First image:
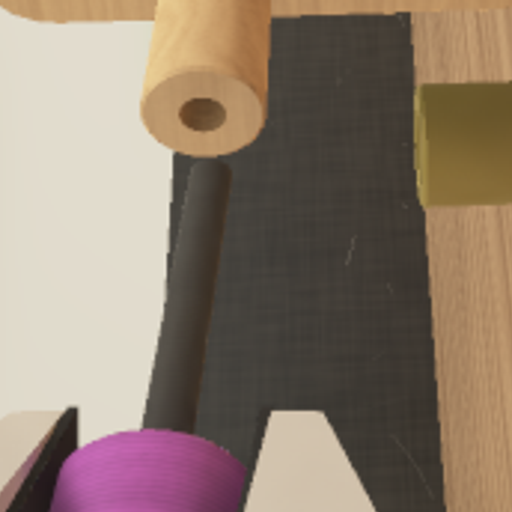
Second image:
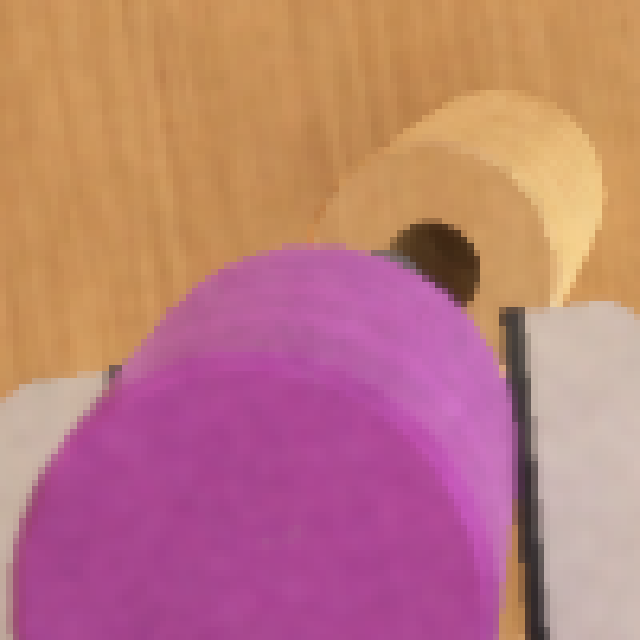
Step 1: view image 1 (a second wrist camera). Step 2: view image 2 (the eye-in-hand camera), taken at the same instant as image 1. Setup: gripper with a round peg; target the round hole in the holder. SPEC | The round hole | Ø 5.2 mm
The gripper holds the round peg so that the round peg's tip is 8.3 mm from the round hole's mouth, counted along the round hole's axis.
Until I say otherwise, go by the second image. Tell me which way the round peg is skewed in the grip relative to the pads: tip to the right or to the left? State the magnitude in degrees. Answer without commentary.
0 degrees
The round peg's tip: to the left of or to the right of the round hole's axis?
Left
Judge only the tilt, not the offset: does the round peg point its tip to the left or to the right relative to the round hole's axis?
Left
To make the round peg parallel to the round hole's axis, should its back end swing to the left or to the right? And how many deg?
Left, 3 degrees
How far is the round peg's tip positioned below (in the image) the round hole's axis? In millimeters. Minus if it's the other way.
0.1
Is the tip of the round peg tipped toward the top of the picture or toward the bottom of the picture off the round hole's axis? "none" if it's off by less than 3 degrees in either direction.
none
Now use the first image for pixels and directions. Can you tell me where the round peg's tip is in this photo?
x=211, y=174
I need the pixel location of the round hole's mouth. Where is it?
x=202, y=114
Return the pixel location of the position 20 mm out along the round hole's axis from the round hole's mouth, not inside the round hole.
x=186, y=268
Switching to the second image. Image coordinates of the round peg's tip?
x=382, y=293
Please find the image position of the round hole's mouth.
x=431, y=270
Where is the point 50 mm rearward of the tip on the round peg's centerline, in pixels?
x=267, y=564
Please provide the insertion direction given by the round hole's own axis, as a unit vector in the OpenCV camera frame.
[0.15, 0.08, 0.99]
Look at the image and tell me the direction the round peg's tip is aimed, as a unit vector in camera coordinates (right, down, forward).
[0.09, 0.04, 0.99]
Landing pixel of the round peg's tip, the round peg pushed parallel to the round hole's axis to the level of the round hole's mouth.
x=402, y=271
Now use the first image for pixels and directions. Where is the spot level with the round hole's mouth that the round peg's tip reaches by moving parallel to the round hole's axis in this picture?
x=217, y=115
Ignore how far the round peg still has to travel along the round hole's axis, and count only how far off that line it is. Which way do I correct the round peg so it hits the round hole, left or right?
left
